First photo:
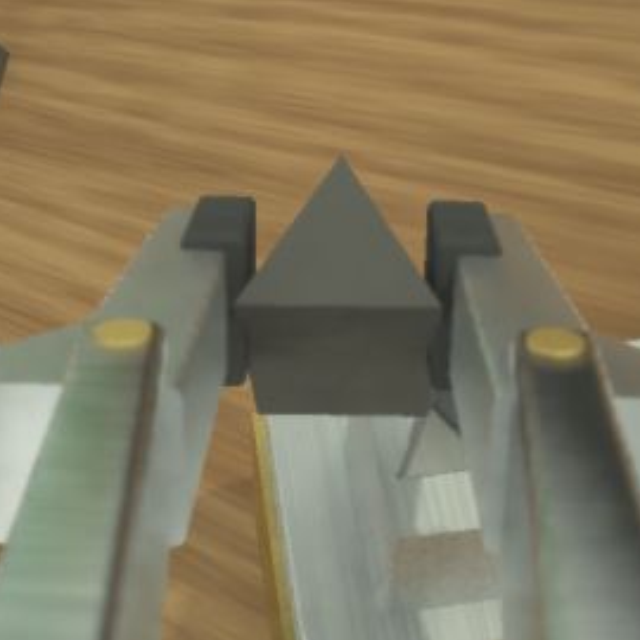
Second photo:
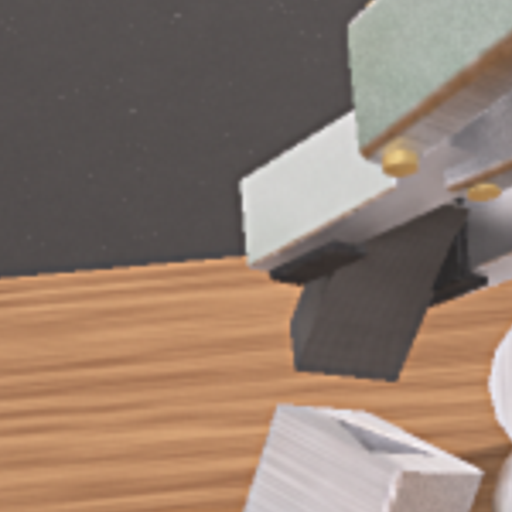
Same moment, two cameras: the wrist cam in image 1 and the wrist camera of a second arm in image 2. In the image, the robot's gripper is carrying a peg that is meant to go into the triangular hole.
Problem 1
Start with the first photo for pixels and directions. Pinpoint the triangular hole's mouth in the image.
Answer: (465, 424)
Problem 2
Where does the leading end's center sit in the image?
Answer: (343, 370)
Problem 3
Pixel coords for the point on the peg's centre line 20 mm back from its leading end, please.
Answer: (340, 302)
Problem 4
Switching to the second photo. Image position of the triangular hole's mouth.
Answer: (381, 439)
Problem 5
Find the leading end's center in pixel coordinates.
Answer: (327, 358)
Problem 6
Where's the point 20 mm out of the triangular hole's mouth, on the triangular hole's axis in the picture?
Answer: (417, 333)
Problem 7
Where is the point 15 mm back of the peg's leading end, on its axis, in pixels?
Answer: (359, 277)
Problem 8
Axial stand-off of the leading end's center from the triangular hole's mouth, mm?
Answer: 12.4 mm
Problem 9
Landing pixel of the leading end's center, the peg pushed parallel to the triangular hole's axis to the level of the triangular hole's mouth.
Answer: (305, 427)
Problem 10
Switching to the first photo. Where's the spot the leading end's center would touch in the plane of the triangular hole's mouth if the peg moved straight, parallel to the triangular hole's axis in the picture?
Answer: (339, 417)
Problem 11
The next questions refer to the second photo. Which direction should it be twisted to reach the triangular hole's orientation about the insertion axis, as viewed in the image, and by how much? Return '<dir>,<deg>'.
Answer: counterclockwise,11
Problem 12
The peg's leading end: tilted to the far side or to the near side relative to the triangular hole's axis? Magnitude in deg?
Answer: 9° to the far side
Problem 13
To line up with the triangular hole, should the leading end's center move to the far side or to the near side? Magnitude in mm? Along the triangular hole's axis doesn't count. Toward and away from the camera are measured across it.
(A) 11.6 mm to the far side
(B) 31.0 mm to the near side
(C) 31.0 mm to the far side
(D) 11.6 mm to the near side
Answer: A
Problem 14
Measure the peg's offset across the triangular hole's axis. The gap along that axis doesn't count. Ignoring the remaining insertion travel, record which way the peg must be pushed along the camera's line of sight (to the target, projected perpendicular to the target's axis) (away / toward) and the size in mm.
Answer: Away, 11.6 mm
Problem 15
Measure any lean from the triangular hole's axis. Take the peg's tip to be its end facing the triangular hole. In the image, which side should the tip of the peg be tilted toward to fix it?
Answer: Right
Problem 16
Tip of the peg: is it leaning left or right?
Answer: Left.
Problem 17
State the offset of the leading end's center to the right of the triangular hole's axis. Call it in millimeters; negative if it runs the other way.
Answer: -13.2
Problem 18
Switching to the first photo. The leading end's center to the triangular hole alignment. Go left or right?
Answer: right
